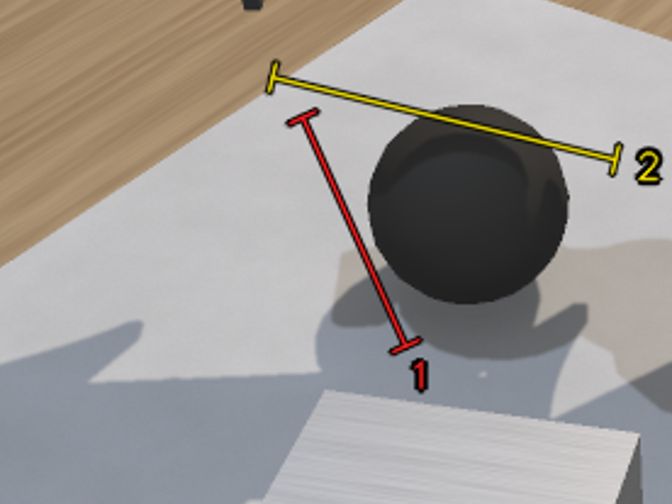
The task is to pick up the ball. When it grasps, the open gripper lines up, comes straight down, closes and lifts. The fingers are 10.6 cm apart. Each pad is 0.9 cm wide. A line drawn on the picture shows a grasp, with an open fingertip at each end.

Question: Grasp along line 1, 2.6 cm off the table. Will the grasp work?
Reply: No.
